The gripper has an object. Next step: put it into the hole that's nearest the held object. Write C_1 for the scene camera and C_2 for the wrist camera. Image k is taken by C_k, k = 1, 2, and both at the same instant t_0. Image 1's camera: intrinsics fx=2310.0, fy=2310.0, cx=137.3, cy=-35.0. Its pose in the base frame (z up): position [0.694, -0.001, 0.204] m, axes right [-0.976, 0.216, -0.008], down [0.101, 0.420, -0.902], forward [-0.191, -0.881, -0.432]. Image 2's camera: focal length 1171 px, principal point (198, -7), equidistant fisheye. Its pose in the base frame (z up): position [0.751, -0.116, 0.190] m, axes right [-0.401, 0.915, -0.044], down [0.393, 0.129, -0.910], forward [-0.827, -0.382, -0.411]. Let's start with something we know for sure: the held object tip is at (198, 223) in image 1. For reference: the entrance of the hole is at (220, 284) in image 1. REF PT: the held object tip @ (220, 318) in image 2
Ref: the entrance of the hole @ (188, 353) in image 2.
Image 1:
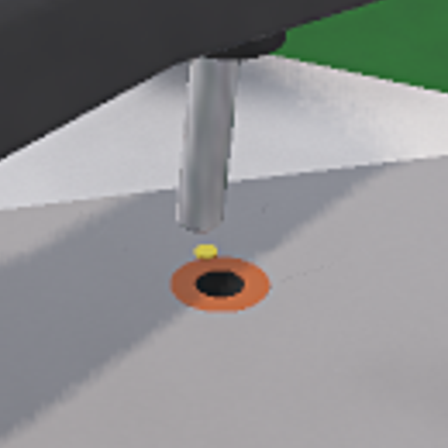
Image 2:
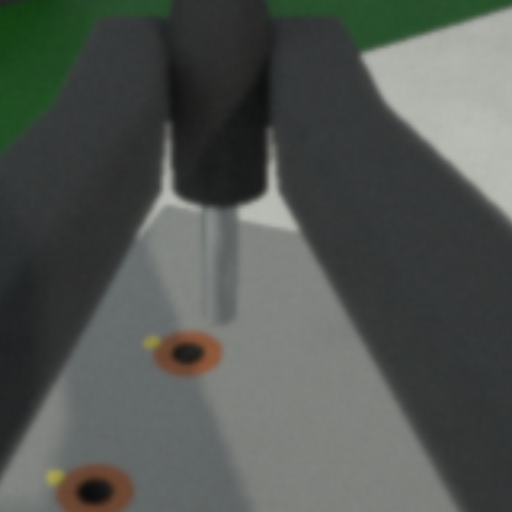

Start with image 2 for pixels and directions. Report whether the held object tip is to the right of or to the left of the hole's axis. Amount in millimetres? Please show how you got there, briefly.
Tip at (220, 318), hole at (188, 353)
Gap along the axis ≈ 10.5 mm
Pushed straight in, it lands at (223, 383)
Its miss has a component of 33.1 px to the right
Scale that way ≈ 8.09 px/mm
Offset = 33.1 / 8.09 = 4.1 mm
=> right, 4.1 mm

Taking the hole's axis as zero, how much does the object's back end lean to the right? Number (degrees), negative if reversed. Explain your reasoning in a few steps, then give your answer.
Tip at (220, 318)
30 mm back along its center line: (219, 84)
If it were straight, that would be at (210, 95)
The difference has a component of 10.4 px to the right
At about 9.6 px/mm, that's 10.4 / 9.6 = 1.1 mm
Its back end leans asin(1.1 / 30) = 2° that way, so its tip points to the left
=> 2

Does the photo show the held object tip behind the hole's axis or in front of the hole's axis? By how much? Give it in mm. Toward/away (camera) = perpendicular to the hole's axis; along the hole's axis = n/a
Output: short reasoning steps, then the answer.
Image 2: tip at (220, 318), hole at (188, 353)
Image 1: tip at (198, 223), hole at (220, 284)
Let g be the gap along the axis, d the offset away from image 2's camera, and s the offset to the right in image 2
s ≈ 4.1 mm
In image 2 it looks 3.9 mm out along the axis: 0.74 g + 0.67 d - 0.01 s = 3.9
In image 1 it looks -1.8 mm across the axis (right is positive): 0.76 d + 0.64 s = -1.8
Solving: g = 10.6 mm, d = -5.8 mm
=> in front, 5.8 mm

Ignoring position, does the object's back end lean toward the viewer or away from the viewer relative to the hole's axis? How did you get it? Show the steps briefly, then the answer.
If it were straight, the object would be seen about 50° from end-on
It's seen about 55° from end-on
Its back end leans 55 - 50 = 5° away from the viewer, so its tip points toward the viewer
=> away
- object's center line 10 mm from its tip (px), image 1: (209, 117)
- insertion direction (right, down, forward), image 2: [0.04, 0.91, 0.41]
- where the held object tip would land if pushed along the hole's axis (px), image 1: (198, 329)
